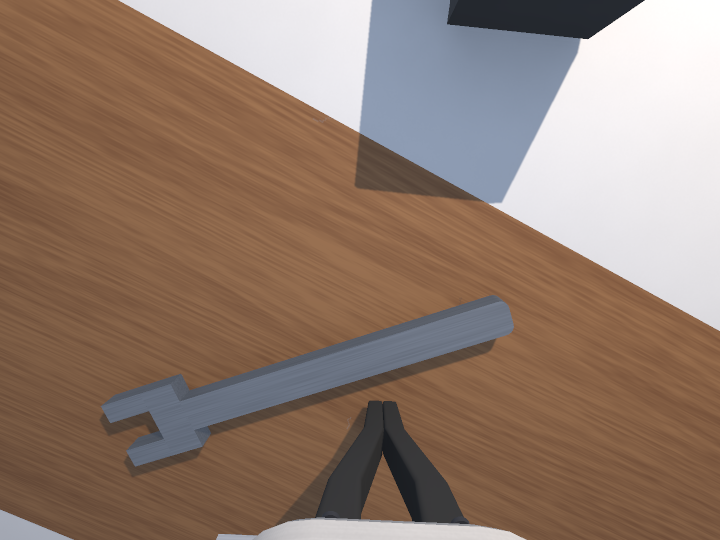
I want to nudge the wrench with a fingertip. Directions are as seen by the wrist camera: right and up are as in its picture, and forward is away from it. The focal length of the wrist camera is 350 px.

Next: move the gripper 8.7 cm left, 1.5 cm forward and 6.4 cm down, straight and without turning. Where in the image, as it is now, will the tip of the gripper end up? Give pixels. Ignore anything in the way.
[213, 525]

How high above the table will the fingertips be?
0.6 cm

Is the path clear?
Yes
